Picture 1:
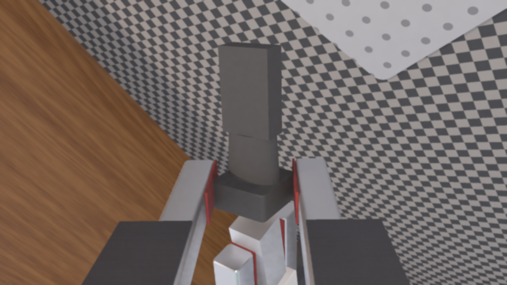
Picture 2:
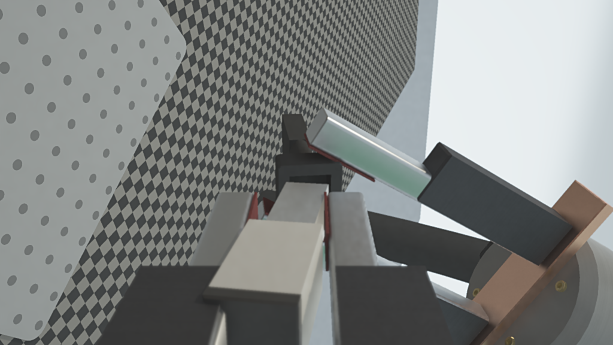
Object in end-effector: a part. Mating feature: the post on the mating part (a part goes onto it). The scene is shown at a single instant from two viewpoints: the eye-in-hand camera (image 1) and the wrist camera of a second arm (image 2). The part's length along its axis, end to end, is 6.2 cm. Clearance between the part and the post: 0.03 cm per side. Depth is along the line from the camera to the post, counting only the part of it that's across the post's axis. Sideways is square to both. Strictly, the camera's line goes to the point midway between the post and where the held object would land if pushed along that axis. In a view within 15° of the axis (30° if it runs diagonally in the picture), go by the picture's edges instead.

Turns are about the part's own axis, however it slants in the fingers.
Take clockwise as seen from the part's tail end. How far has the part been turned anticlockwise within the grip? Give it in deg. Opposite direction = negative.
-31
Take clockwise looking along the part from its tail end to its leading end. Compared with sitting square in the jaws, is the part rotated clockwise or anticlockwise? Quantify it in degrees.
31° clockwise
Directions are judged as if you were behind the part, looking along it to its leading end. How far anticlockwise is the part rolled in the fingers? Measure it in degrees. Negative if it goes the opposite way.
-31
